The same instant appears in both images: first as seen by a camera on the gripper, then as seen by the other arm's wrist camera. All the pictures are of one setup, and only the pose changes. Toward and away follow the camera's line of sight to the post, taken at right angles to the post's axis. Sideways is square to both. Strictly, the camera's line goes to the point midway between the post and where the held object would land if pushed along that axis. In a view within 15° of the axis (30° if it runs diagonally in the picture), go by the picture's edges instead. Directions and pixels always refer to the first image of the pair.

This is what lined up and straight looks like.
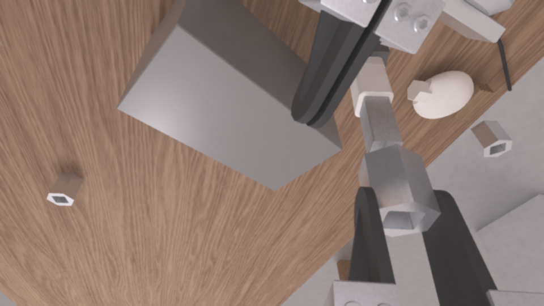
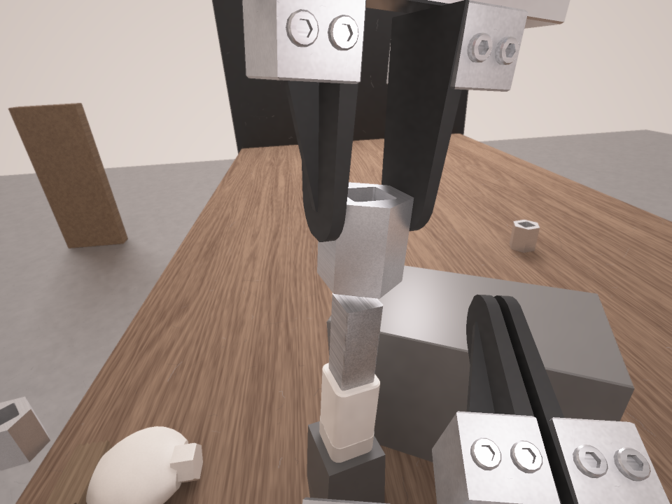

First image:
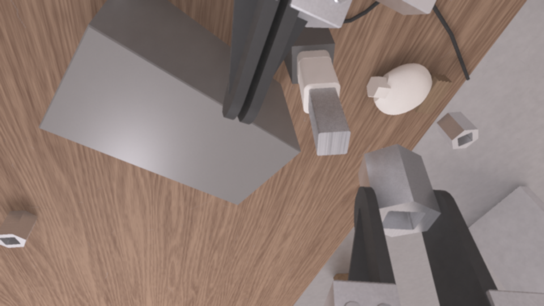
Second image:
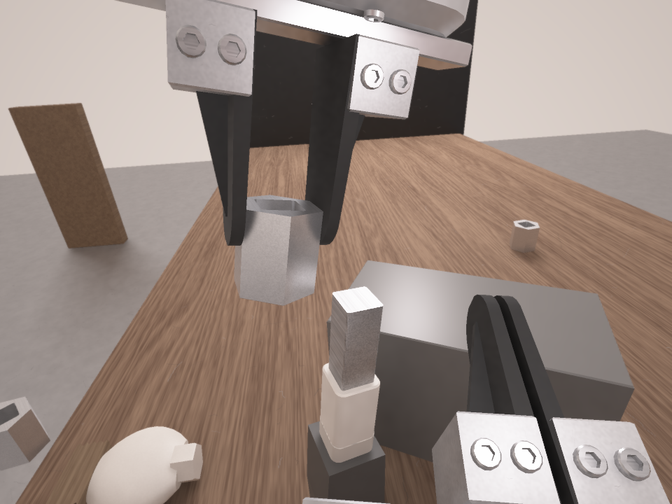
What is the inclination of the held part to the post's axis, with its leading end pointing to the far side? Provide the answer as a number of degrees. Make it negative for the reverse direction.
-1

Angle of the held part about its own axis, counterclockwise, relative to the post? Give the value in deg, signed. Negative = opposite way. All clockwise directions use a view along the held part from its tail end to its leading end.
-2
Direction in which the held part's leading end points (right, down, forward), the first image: [0.07, -0.75, 0.66]

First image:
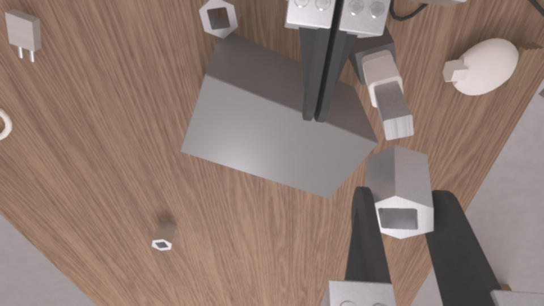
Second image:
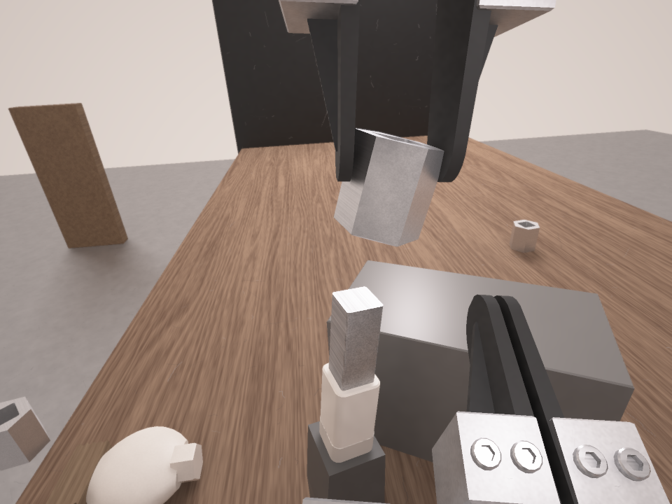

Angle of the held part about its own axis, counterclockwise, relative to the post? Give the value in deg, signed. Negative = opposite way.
-1
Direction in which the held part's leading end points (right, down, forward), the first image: [0.27, -0.68, 0.68]

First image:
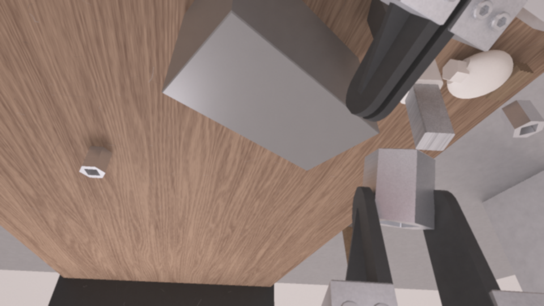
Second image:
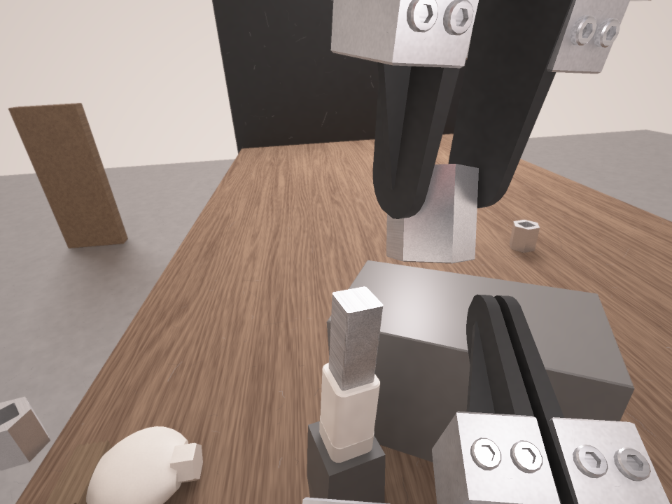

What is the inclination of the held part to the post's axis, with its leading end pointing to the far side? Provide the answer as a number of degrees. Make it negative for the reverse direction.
-15

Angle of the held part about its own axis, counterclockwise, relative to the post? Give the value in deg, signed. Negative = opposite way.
-11
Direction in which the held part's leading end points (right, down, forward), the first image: [0.17, -0.95, 0.28]
